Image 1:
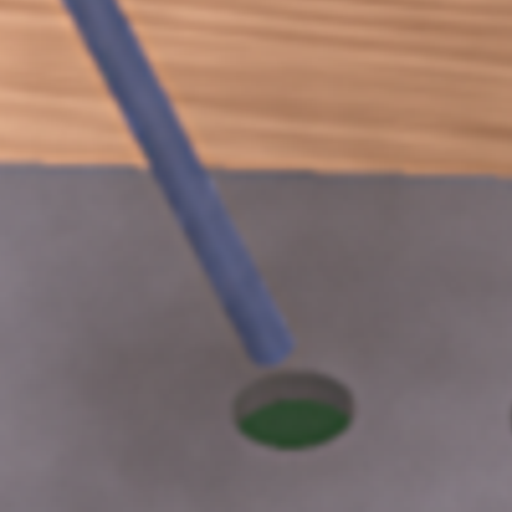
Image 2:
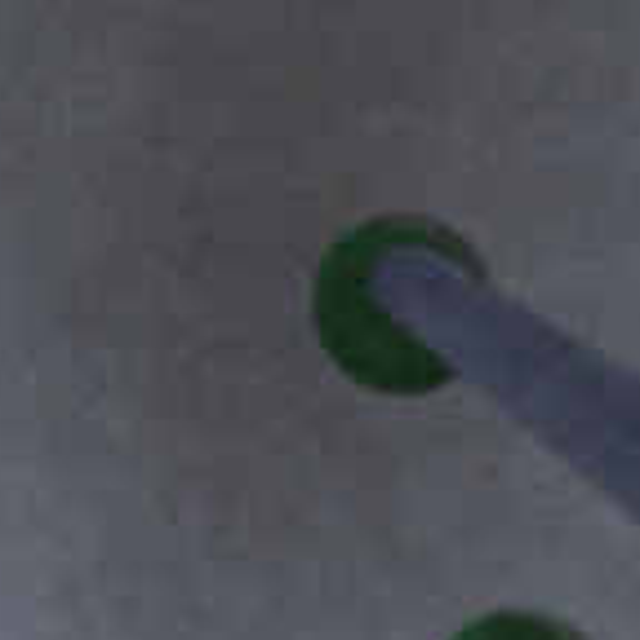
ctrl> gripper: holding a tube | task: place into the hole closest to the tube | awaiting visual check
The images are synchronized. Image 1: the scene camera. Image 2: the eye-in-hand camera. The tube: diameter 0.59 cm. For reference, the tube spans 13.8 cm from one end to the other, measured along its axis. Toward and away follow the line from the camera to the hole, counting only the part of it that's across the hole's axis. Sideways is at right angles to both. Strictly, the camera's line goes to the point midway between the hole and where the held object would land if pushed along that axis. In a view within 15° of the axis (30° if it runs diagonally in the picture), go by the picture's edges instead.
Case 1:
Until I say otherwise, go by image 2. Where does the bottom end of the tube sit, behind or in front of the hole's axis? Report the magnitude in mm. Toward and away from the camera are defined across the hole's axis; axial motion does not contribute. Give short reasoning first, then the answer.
Image 2: leading end at (408, 281), hole at (403, 303)
Image 1: leading end at (271, 347), hole at (293, 409)
Let g be the gap along the axis, d the offset away from image 2's camera, and s the offset downward in image 2
s ≈ -1.4 mm
In image 2 it looks 1.1 mm out along the axis: 0.38 g + 0.93 d + 0.01 s = 1.1
In image 1 it looks 7.7 mm out along the axis: 0.78 g + 0.05 d - 0.62 s = 7.7
Solving: g = 8.9 mm, d = -2.4 mm
=> 2.4 mm in front

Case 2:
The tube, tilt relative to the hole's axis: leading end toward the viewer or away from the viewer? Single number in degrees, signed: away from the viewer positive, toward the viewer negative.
18

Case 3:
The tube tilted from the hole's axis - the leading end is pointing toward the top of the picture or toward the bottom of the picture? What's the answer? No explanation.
up
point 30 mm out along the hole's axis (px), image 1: (285, 213)
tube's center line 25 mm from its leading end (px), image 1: (203, 217)
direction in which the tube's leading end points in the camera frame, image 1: [0.32, 0.75, 0.58]
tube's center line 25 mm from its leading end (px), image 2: (455, 314)
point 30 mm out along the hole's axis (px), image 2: (548, 228)
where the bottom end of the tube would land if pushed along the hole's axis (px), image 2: (371, 301)
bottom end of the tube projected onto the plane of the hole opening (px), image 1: (274, 404)

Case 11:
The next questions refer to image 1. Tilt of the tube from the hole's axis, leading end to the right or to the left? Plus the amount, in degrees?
17° right

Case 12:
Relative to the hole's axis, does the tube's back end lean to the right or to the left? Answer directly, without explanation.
left
